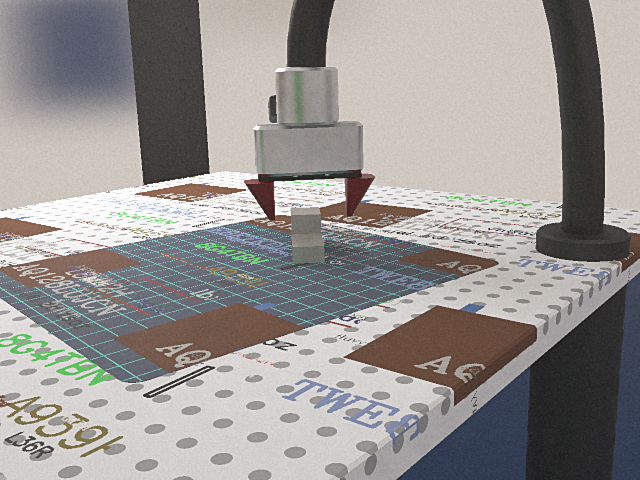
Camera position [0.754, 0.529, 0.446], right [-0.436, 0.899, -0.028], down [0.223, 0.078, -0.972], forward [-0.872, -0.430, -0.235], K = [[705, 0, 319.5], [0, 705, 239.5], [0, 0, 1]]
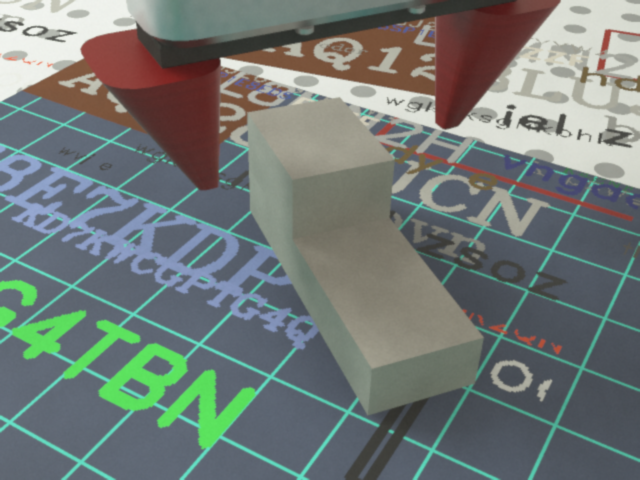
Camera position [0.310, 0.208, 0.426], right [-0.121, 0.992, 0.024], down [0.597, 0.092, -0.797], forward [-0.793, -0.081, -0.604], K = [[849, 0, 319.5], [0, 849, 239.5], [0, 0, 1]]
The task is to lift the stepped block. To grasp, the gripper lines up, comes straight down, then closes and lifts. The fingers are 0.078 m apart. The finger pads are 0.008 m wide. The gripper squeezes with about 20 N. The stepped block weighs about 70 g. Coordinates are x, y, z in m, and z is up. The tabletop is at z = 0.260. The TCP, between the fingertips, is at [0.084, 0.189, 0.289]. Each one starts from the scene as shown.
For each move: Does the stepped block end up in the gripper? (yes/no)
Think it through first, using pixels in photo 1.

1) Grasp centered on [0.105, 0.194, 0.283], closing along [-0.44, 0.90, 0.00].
Open fingertips: [270, 229] and [343, 227]
Their height above the table: 0.023 m
Way in: clear.
The fingers overlap it by 0.015 m from their tips.
Width at the pads: 0.031 m
Once gripped, the pads press on it head-on.
Weight: about 70 g
Center of mass: [306, 235], 0.001 m horizontally from the middle of where it's gripped
The pads can hold that.
Answer: yes

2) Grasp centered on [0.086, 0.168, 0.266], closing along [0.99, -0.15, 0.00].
Open fingertips: [272, 244] and [314, 230]
Their height above the table: 0.006 m
Way in: clear.
The fingers overlap it by 0.031 m from their tips.
They meet a corner or a slope.
That's too steep for friction to hold.
Answer: no
